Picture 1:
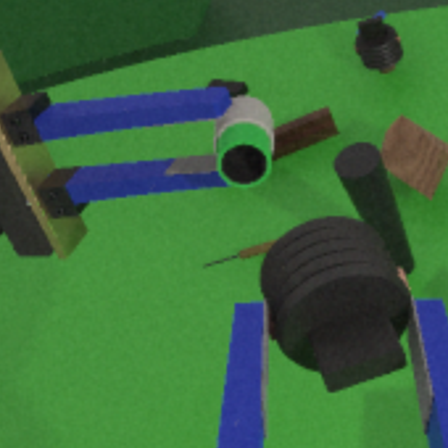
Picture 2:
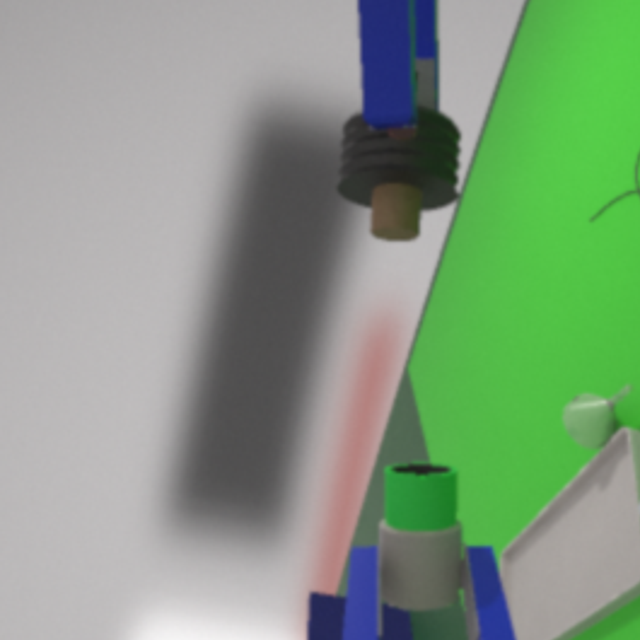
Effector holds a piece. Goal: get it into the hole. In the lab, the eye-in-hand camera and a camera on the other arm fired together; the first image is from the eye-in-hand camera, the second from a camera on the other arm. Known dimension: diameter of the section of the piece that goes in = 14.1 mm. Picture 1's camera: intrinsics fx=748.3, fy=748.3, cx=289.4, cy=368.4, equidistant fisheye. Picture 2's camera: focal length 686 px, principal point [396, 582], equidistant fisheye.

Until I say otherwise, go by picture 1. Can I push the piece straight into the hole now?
No. Swing the piece's rear end 9° to the left and 2° toward the viewer, pivoting on its leading end. Move the piece 18.9 mm to the left and 10.2 mm away from the viewer. Then push it straight in.
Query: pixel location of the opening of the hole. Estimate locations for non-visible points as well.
[244, 164]
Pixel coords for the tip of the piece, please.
[311, 241]
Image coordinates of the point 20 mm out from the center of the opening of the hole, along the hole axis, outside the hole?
[244, 193]
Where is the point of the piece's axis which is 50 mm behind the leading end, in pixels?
[365, 370]
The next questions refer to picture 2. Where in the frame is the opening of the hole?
[421, 469]
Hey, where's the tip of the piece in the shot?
[394, 234]
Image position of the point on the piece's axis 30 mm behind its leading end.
[401, 142]
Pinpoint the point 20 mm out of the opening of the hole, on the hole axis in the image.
[421, 393]
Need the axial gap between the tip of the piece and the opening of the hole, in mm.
64.7 mm
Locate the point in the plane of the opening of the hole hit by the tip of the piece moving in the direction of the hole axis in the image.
[395, 456]
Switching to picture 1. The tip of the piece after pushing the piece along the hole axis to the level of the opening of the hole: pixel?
[296, 135]
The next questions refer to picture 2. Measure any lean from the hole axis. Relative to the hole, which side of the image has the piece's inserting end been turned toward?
Left
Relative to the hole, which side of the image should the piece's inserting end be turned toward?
Right
